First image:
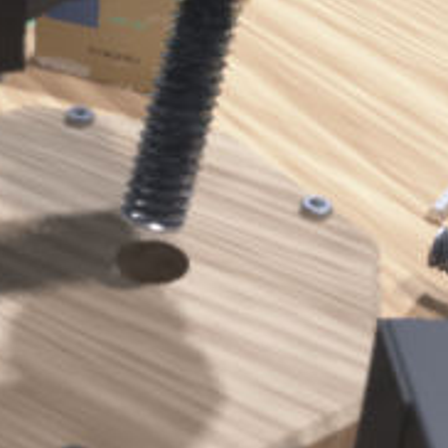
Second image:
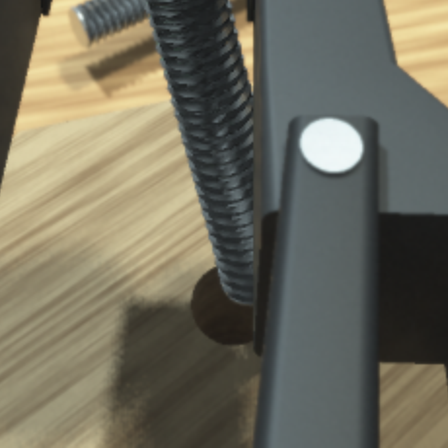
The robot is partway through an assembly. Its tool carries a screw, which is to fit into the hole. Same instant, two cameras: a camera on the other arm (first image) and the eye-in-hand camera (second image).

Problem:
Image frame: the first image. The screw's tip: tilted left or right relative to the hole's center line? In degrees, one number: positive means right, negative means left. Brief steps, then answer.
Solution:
Tip at (150, 222)
30 mm back along its center line: (206, 11)
If it were straight, that would be at (170, 25)
The difference has a component of 36.1 px right
At about 7.77 px/mm, that's 36.1 / 7.77 = 4.6 mm
Its top leans asin(4.6 / 30) = 9° that way, so its tip points left
Answer: -9
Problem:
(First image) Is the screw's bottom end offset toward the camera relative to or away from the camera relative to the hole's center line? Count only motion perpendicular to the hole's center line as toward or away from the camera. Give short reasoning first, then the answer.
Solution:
The first image: tip at (150, 222), hole at (152, 261)
The second image: tip at (259, 277), hole at (232, 302)
Let g be the gap along the axis, d the offset away from the first image's camera, and s the offset to the right in the first image
s ≈ -0.8 mm
In the first image it looks 5.5 mm out along the axis: 0.8 g + 0.6 d = 5.5
In the second image it looks 3.3 mm across the axis (right is positive): -0.93 d + 0.37 s = 3.3
Solving: g = 9.8 mm, d = -3.9 mm
Answer: toward
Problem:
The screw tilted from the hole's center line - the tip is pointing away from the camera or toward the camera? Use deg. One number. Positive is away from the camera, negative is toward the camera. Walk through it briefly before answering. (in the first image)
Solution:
If it were straight, the screw would be seen about 55° from end-on
It's seen about 75° from end-on
Its top leans 75 - 55 = 20° away from the camera, so its tip points toward the camera
Answer: -20
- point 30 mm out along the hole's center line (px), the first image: (170, 81)
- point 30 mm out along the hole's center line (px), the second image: (238, 161)
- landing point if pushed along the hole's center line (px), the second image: (256, 319)
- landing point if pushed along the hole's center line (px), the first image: (145, 276)
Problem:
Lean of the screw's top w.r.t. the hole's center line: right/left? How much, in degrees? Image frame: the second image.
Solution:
left, 15°
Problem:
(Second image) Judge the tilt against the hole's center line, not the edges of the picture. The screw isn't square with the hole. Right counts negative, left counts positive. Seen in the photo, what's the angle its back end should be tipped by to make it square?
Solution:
-15°
